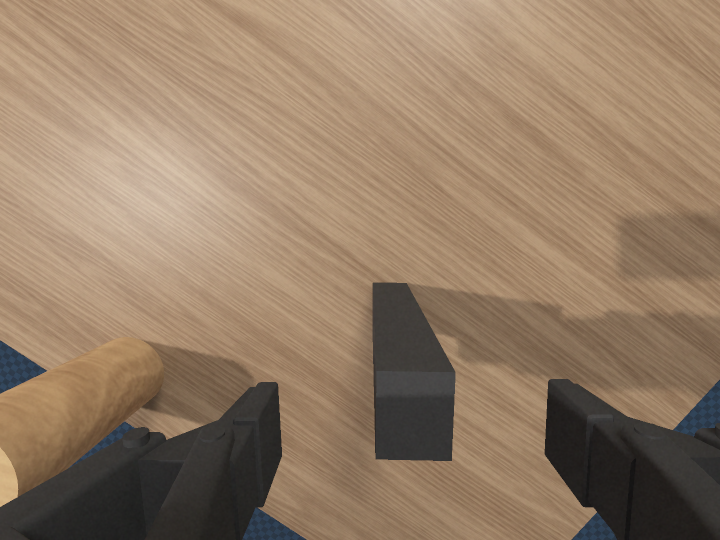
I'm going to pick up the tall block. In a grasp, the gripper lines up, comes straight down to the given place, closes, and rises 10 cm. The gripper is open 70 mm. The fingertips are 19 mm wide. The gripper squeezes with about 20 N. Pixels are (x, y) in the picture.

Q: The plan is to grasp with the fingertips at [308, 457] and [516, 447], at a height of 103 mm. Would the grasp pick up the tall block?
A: No
